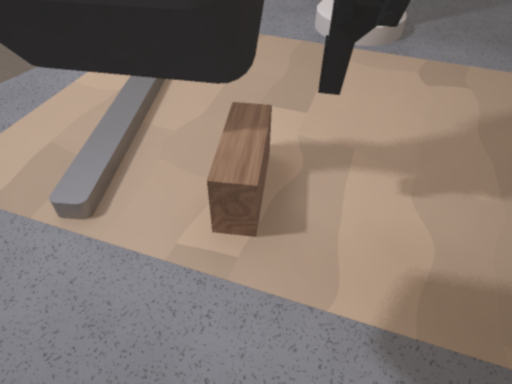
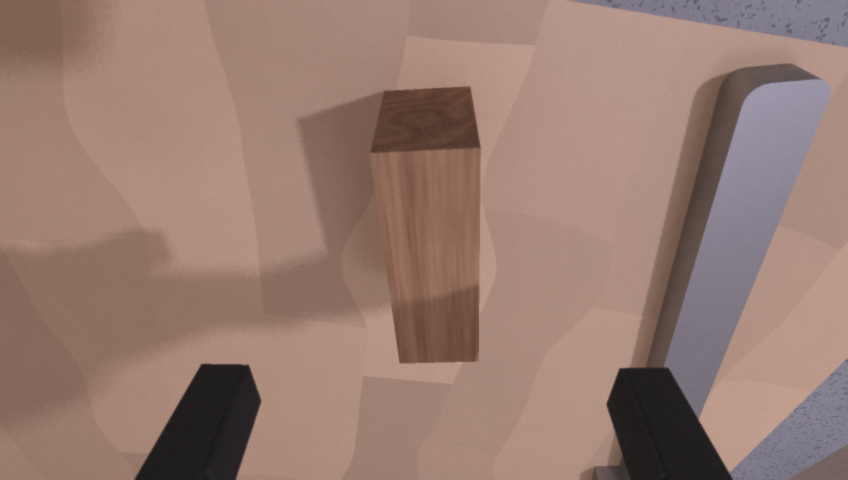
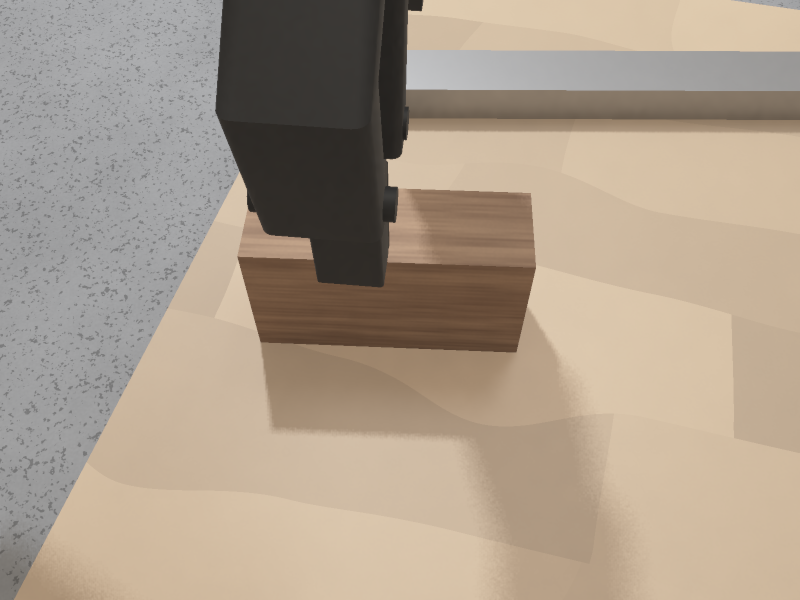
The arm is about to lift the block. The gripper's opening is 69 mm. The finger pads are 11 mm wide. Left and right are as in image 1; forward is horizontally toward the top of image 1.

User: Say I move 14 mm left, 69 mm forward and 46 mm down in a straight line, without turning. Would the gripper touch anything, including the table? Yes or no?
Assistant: No
